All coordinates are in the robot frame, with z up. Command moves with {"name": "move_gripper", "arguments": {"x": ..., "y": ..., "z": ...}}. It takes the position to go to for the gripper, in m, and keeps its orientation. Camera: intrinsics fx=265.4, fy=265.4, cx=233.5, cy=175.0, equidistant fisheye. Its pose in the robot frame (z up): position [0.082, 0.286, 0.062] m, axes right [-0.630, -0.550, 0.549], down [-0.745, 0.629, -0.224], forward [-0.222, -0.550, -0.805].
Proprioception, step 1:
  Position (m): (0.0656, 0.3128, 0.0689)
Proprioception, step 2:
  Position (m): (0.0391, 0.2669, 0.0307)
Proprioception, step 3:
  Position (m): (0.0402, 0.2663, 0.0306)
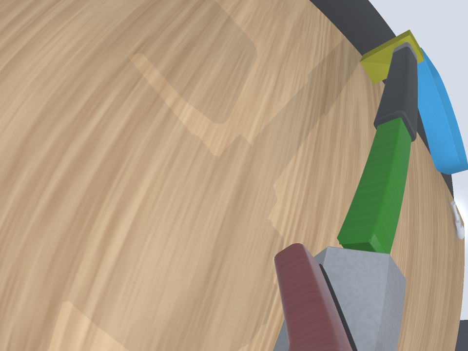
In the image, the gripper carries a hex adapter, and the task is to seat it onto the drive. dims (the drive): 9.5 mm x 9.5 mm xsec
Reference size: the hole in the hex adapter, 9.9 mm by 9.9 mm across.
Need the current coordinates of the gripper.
(0.0402, 0.2663, 0.0306)
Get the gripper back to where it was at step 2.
{"name": "move_gripper", "arguments": {"x": 0.0391, "y": 0.2669, "z": 0.0307}}
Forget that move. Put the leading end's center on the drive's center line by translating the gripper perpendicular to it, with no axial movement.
{"name": "move_gripper", "arguments": {"x": 0.0402, "y": 0.2663, "z": 0.0305}}
